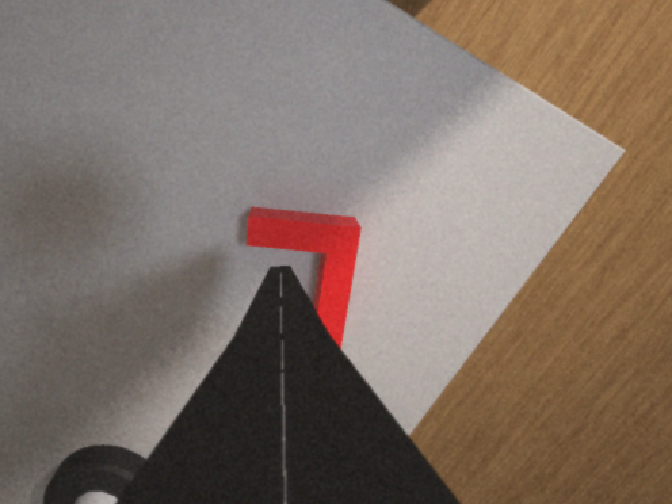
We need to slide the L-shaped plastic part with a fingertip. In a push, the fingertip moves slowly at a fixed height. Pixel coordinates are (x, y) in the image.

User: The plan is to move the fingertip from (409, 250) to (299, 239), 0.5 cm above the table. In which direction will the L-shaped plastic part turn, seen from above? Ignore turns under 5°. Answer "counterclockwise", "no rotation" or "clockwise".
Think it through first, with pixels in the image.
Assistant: In the image, it goes mostly left.
The center of mass is at (317, 263). Projected to the push's height, it's at (316, 259).
The push's line passes above the center of mass.
Pushing left, above the center of mass, turns it counterclockwise.
Answer: counterclockwise
